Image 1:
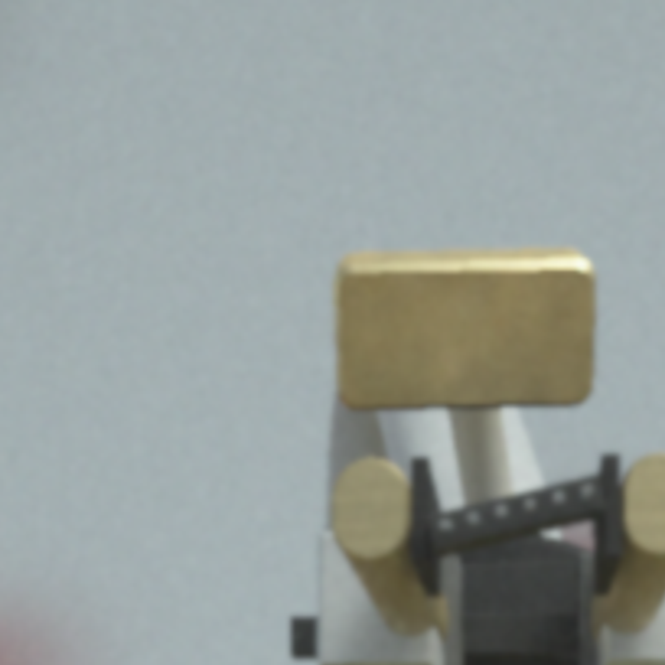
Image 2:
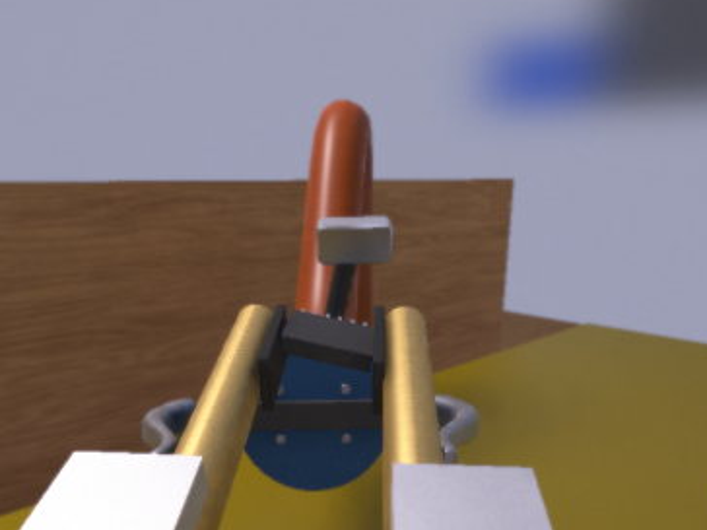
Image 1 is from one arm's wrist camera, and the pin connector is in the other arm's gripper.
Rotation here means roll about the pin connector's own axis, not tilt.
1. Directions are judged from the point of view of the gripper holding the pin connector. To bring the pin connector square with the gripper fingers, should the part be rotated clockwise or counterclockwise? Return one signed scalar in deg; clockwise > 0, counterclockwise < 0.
-13
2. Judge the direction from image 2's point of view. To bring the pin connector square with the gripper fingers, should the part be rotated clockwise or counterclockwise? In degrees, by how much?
counterclockwise, 13°
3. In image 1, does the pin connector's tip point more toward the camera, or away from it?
toward
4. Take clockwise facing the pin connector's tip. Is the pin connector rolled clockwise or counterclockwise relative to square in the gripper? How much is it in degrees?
counterclockwise, 13°
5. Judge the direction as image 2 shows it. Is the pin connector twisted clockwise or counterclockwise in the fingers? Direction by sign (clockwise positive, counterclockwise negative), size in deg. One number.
+13
